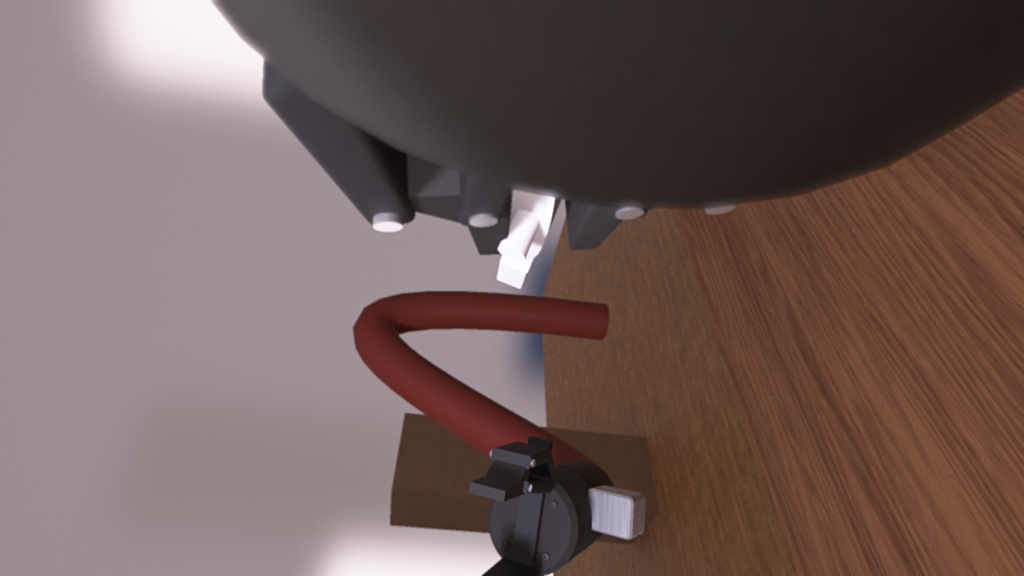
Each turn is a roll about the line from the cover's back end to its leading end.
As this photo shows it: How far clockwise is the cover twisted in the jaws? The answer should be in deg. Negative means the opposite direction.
26
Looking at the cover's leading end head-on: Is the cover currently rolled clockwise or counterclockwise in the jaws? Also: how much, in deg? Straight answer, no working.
26° counterclockwise
